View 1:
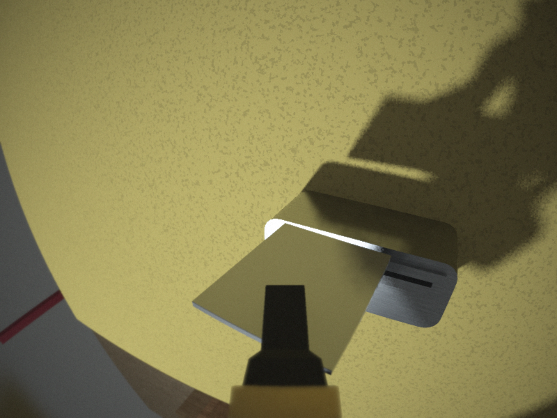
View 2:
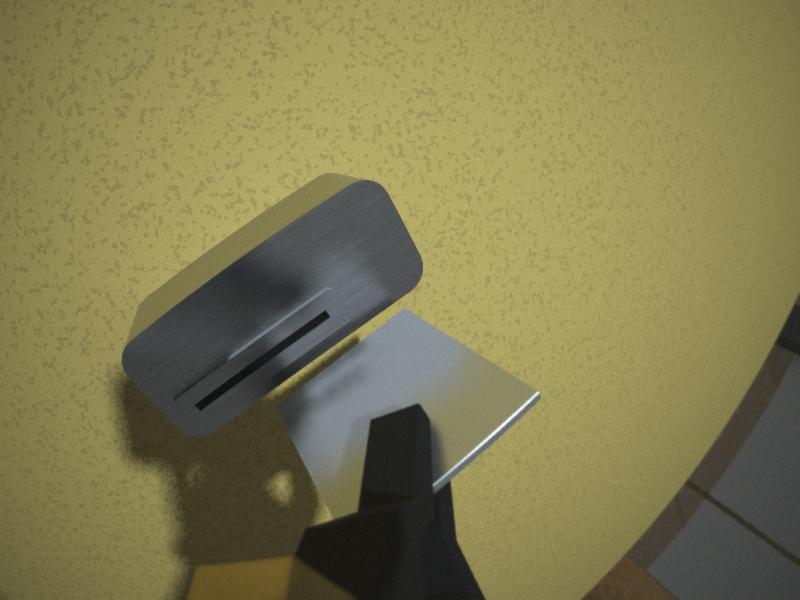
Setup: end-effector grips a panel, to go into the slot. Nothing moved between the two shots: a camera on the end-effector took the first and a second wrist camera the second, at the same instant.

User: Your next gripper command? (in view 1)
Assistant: Swing the panel's rear end 3 degrees right, pivoting on its leading end. Move the panel 26.3 mm right and 8.9 mm away from the camera. Then push it straight in.
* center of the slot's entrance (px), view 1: (378, 271)
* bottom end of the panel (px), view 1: (335, 240)
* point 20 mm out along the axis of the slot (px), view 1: (369, 295)
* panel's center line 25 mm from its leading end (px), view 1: (312, 268)
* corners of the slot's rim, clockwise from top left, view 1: (327, 253), (432, 283), (431, 287), (326, 258)
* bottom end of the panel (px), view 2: (342, 359)
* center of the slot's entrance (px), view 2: (260, 361)
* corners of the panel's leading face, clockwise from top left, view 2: (275, 406), (404, 307), (407, 313), (280, 411)
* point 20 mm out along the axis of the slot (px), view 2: (269, 390)
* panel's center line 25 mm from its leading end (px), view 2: (371, 391)
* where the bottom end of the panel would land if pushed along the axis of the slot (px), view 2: (337, 352)
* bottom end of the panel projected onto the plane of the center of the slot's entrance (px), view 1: (339, 235)
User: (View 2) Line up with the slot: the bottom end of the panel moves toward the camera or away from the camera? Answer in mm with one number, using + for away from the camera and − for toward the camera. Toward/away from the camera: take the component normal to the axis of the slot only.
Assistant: -10.5
